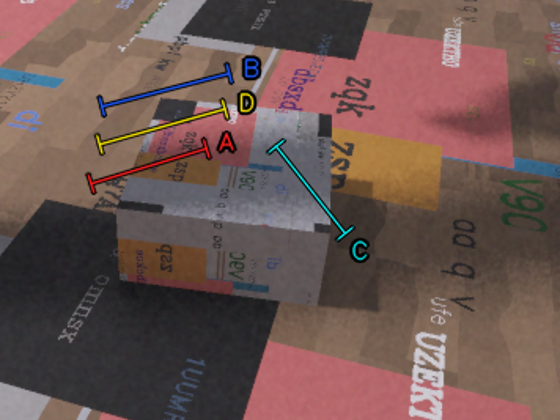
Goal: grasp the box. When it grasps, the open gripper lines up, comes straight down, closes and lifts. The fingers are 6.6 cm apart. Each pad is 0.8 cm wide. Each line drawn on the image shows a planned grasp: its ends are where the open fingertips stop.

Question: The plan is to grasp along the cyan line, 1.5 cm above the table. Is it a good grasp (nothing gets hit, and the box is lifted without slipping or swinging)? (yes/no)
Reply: no
